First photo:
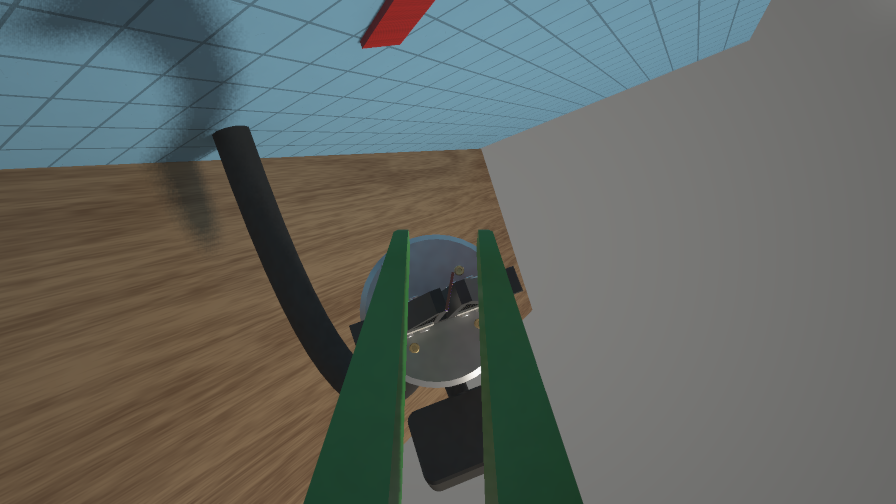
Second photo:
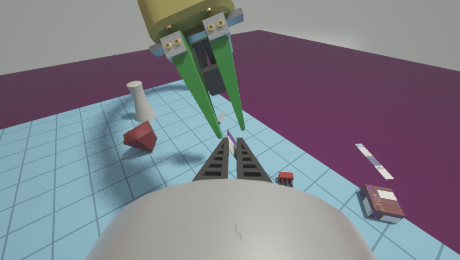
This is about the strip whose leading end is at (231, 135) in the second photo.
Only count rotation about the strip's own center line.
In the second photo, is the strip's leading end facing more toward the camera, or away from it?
Away

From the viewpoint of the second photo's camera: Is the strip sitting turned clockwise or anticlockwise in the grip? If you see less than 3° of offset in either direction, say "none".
Anticlockwise
